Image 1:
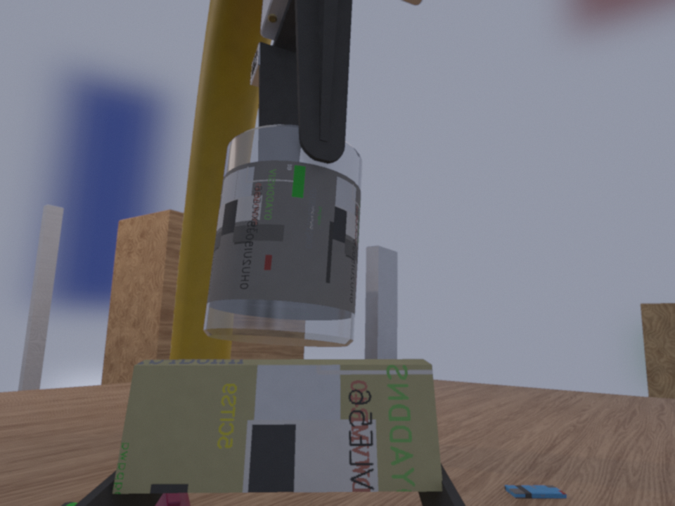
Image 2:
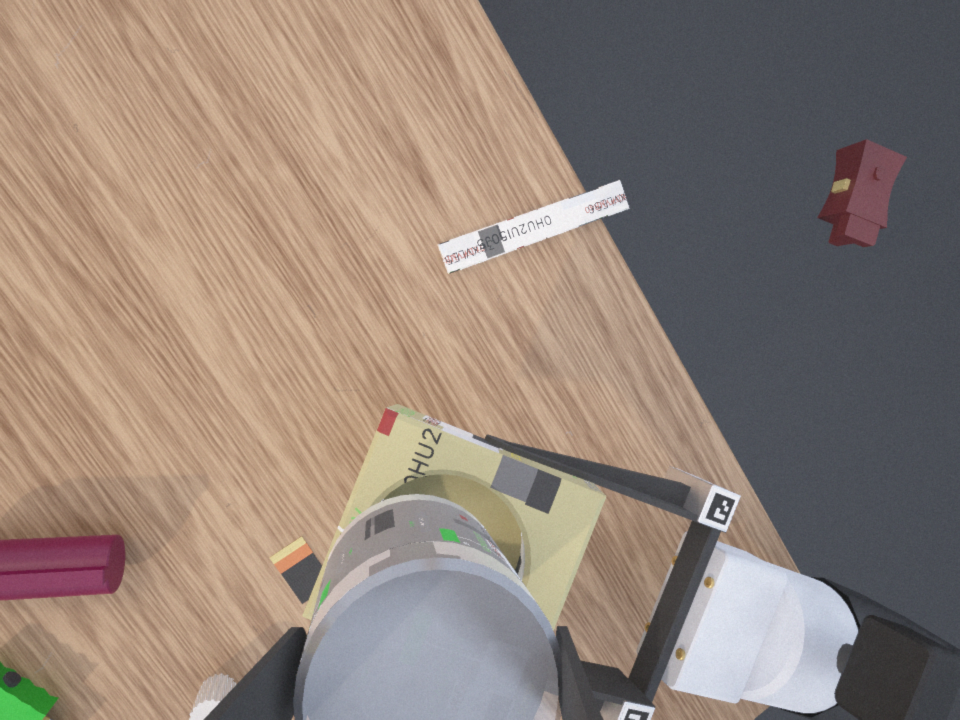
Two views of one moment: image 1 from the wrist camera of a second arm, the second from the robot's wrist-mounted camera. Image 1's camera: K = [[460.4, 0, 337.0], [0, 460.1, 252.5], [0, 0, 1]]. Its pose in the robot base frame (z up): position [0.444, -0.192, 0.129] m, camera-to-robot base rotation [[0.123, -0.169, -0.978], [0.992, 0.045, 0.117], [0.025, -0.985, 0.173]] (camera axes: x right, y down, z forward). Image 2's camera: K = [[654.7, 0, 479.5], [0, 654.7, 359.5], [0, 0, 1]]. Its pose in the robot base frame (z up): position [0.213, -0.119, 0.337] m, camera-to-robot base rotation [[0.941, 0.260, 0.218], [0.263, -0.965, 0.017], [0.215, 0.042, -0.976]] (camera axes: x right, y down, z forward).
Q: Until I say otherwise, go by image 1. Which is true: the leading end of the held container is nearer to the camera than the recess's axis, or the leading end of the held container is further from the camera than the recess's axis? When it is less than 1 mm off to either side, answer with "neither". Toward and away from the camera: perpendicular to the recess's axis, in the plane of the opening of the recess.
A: Further

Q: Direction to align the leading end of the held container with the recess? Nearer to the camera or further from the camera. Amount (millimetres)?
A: 7.0 mm nearer
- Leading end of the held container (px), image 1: (279, 341)
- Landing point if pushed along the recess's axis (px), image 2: (419, 566)

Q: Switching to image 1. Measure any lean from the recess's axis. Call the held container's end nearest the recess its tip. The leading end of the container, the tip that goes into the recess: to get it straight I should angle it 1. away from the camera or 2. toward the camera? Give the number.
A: 2

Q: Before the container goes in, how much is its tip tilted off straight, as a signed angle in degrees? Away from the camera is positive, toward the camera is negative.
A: +9.4°

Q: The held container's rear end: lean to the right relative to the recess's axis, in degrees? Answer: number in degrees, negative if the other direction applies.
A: 2.7

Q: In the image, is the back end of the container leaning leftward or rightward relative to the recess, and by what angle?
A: Rightward, 2.7°
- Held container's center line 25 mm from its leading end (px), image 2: (418, 608)
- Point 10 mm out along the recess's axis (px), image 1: (291, 354)
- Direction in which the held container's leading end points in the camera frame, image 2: [-0.15, 0.02, 0.99]
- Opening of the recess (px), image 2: (441, 558)
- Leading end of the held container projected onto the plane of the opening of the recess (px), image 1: (277, 384)
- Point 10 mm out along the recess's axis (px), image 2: (439, 567)

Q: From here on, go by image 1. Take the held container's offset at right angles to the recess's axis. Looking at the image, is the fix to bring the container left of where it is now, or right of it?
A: The fix is to bring it right.
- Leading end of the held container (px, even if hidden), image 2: (413, 581)
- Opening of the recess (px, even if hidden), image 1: (290, 382)
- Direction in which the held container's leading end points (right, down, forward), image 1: [-0.06, 0.97, -0.25]
